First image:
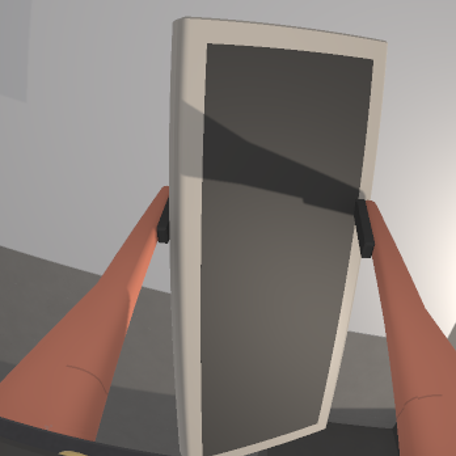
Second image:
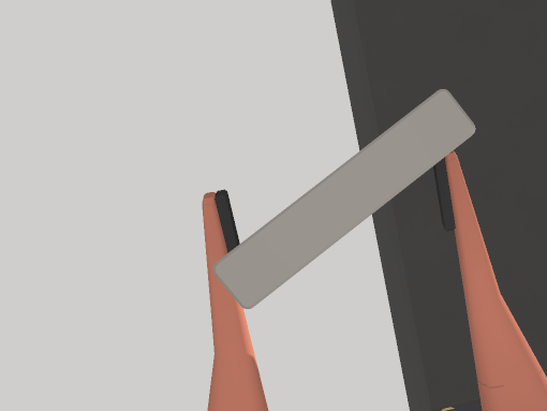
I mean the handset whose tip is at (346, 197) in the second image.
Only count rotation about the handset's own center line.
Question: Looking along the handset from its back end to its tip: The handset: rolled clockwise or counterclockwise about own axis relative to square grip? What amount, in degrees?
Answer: Clockwise, 28 deg

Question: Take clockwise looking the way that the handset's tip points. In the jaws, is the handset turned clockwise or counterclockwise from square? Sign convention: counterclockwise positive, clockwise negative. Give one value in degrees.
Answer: -28

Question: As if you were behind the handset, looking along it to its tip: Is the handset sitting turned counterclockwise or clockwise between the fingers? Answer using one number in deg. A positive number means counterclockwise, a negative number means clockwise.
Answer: -28
